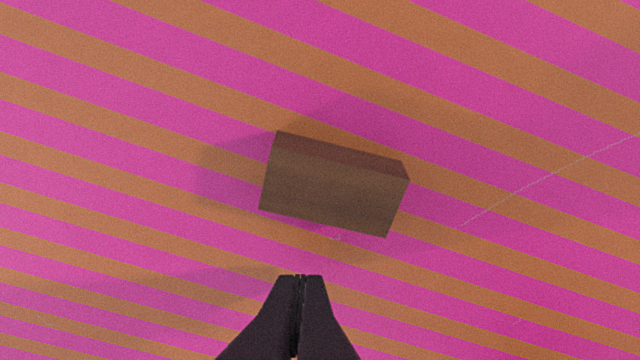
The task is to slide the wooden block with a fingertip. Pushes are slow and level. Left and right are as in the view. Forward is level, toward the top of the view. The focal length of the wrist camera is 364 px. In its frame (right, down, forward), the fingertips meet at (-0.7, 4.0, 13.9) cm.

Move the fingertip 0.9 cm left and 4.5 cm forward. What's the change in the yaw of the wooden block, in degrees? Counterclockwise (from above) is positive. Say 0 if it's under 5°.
-38
